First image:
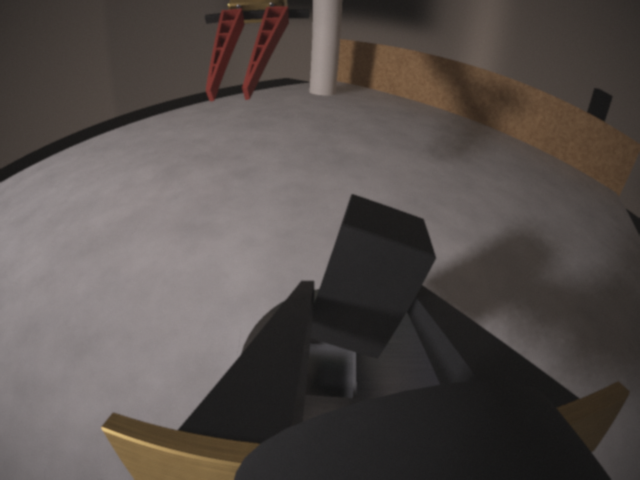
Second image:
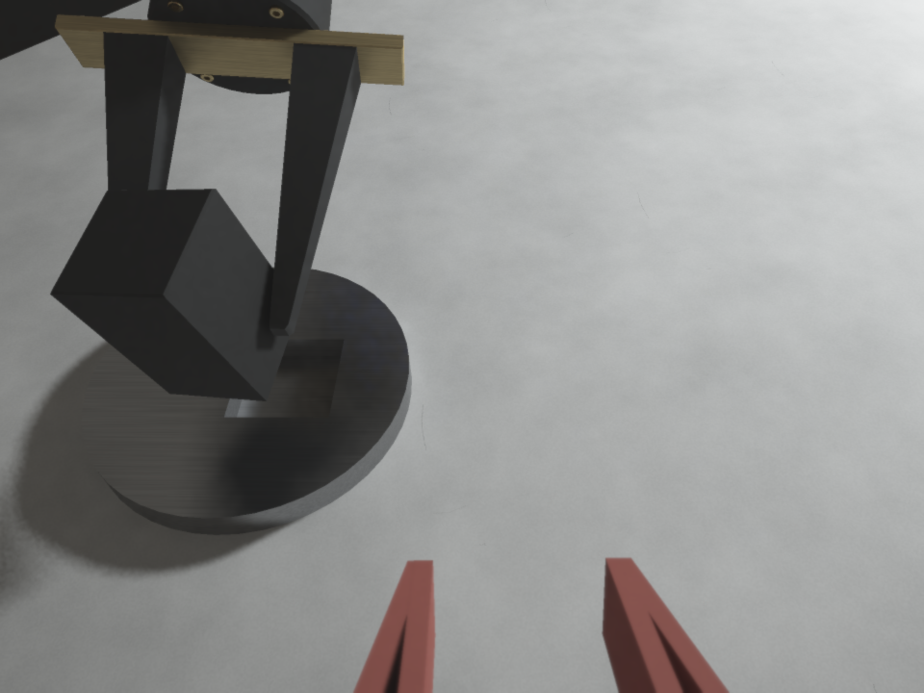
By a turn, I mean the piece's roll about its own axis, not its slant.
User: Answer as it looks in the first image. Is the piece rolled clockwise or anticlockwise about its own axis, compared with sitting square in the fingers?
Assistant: Clockwise
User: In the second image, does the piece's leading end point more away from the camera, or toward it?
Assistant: Away
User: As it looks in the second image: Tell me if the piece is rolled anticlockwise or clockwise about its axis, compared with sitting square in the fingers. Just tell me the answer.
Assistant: Clockwise
